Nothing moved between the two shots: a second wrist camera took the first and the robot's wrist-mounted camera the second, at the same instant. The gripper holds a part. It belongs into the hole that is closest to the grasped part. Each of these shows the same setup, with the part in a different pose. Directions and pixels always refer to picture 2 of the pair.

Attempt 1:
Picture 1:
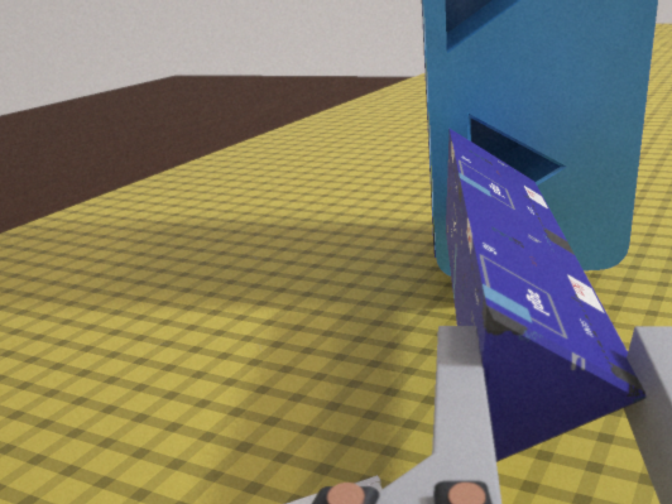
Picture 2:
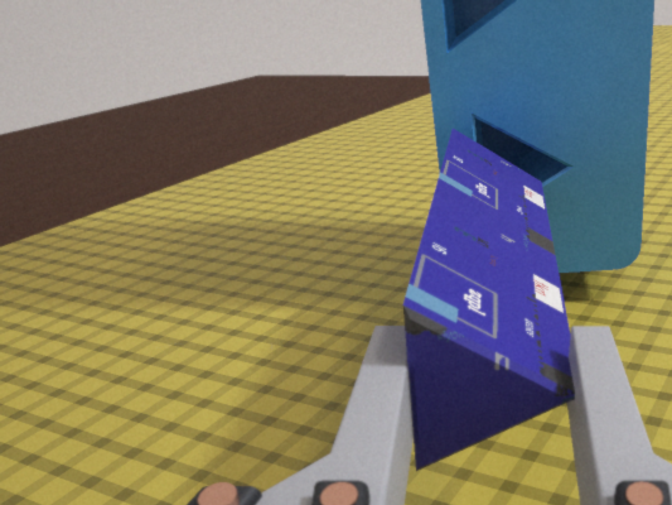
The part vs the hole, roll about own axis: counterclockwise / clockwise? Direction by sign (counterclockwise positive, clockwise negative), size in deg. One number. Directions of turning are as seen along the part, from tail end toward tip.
-4
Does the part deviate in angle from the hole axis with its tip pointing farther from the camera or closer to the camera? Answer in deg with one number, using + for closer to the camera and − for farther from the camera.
0
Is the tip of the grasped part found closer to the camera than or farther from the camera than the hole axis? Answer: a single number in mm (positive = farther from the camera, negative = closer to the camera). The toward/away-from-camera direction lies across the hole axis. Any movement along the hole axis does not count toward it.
2.7
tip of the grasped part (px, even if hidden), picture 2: (483, 180)

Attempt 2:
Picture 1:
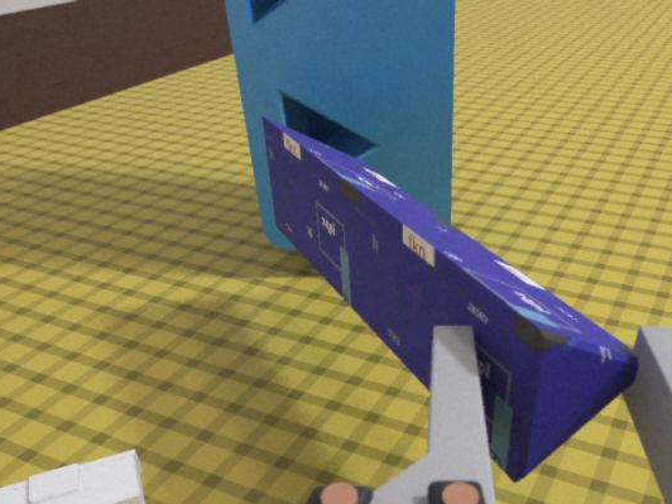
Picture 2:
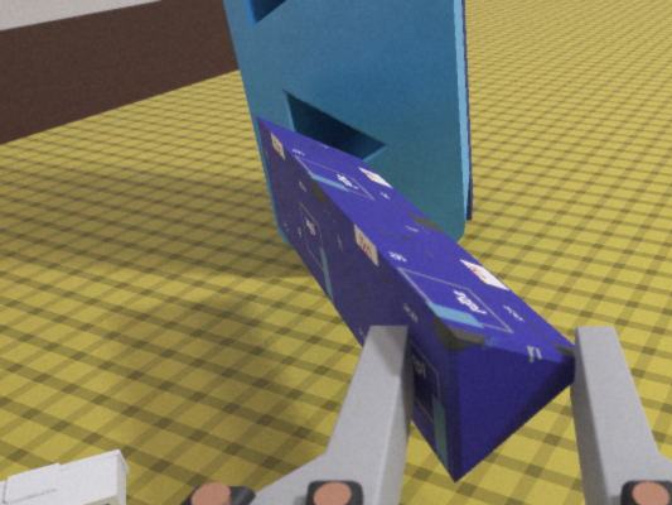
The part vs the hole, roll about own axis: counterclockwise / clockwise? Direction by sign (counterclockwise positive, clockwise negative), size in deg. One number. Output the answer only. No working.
-1
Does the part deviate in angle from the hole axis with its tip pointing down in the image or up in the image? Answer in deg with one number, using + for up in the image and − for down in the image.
-1
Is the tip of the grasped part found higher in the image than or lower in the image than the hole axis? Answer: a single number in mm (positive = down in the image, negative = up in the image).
-2.1
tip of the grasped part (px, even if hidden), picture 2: (299, 167)

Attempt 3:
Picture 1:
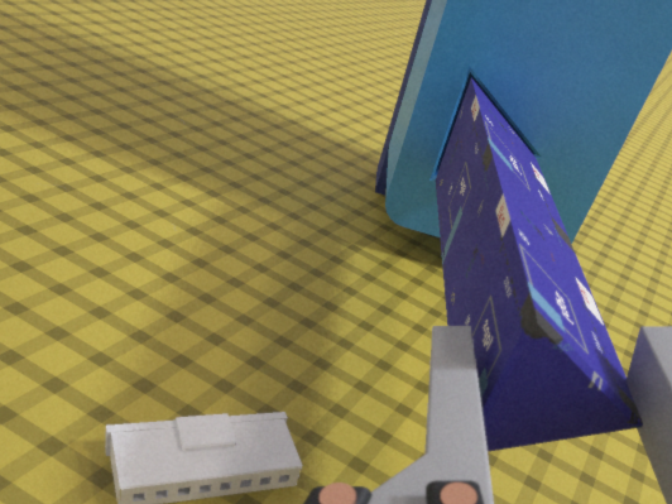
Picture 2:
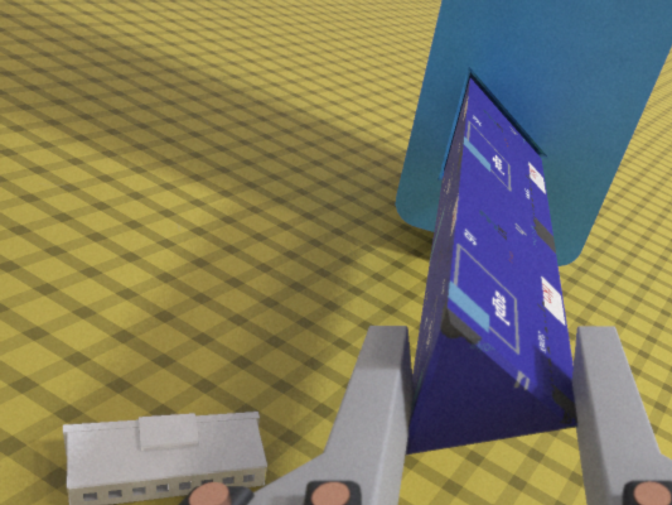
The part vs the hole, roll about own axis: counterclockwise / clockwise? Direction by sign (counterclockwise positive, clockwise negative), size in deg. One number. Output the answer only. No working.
0
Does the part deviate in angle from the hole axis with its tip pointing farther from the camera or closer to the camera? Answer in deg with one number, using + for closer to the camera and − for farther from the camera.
0
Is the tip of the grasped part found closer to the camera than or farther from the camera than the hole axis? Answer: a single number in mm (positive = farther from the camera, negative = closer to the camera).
-0.1
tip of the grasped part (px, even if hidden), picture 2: (484, 139)
